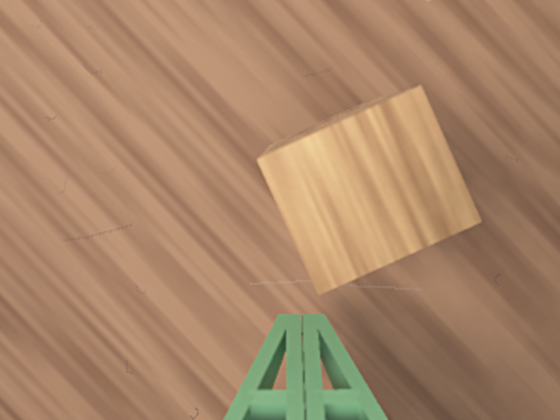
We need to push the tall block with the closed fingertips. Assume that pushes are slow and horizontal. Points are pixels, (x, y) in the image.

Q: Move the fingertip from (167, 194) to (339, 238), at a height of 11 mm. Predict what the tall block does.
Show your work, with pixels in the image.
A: In the image, it goes mostly right.
The center of mass is at (347, 173). Projected to the push's height, it's at (338, 165).
The push's line passes below the center of mass.
Pushing right, below the center of mass, turns it counterclockwise.
Answer: It slides, and turns counterclockwise by about 30° (seen from above).
